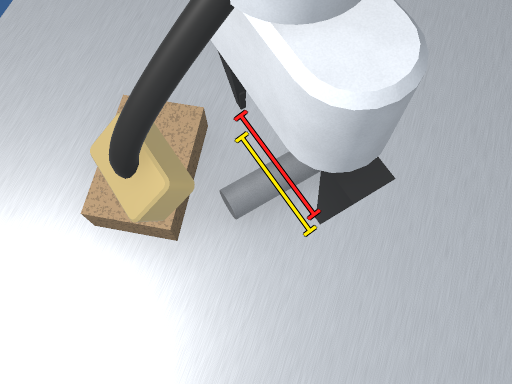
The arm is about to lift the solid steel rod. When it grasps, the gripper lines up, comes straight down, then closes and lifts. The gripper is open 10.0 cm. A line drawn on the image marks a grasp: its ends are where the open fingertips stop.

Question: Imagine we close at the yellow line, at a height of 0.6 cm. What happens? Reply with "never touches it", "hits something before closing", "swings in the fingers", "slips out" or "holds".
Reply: holds
